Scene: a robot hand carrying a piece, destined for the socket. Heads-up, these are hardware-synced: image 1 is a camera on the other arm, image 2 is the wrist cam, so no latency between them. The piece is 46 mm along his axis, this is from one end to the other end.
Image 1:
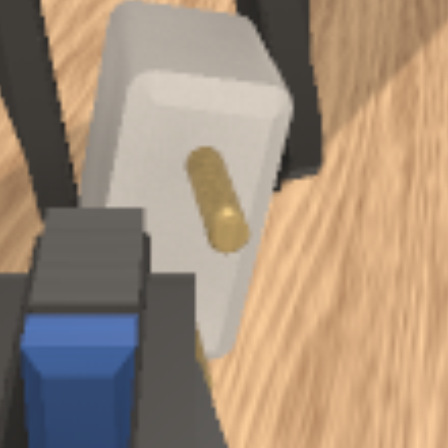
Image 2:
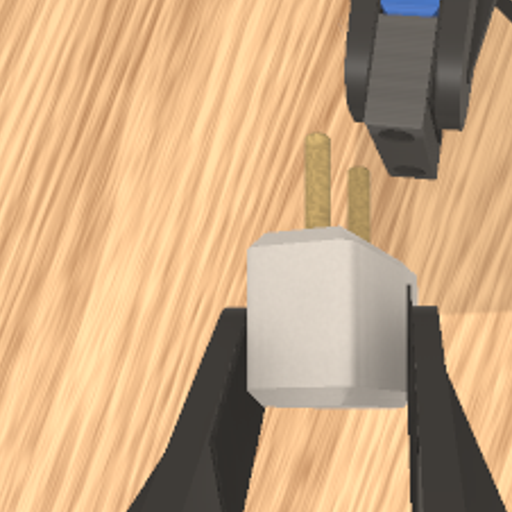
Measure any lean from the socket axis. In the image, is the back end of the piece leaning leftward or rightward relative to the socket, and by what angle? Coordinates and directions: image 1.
Leftward, 8°
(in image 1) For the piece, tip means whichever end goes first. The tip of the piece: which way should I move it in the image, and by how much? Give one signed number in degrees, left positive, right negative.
8°
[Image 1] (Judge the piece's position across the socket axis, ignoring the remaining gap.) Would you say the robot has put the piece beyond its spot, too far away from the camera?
No
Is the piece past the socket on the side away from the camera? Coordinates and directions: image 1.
No
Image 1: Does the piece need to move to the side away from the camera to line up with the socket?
Yes
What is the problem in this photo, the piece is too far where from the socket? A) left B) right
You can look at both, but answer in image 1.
B
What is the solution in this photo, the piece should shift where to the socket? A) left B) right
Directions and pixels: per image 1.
A
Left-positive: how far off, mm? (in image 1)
-11 mm
